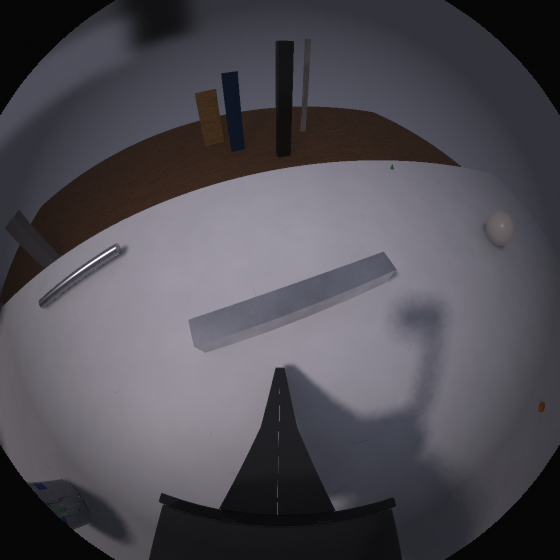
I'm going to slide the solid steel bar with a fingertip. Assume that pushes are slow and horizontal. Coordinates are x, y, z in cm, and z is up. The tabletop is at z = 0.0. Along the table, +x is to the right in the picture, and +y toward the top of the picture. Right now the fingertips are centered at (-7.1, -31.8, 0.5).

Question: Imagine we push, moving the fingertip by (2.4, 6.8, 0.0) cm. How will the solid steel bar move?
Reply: It slides along with almost no turn.

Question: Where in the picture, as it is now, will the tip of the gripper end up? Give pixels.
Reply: (307, 292)

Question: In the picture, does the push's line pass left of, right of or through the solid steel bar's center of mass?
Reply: Through it
